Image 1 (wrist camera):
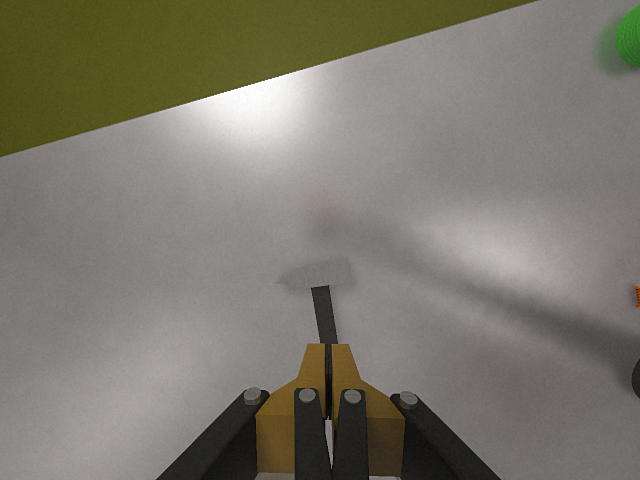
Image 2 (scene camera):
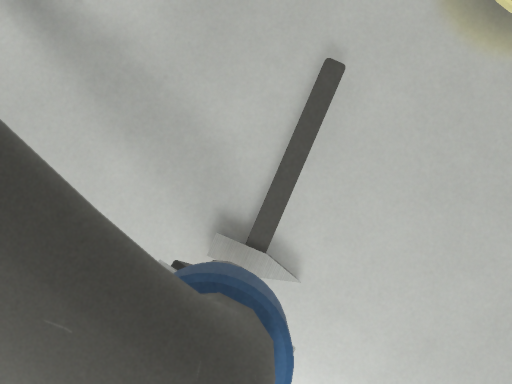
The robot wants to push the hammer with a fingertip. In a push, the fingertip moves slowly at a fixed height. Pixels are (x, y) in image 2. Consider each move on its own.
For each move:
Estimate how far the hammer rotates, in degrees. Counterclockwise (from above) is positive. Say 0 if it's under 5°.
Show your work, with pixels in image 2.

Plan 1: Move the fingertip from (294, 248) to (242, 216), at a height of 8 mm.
Center of mass: (253, 245)
Looking along the push, its line passes 17 mm right of the center of mass.
Pushing on the right turns it counterclockwise.
Answer: 43

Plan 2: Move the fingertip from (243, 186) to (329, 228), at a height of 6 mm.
Center of mass: (253, 245)
Looking along the push, its line passes 44 mm left of the center of mass.
Pushing on the left turns it clockwise.
Answer: -60
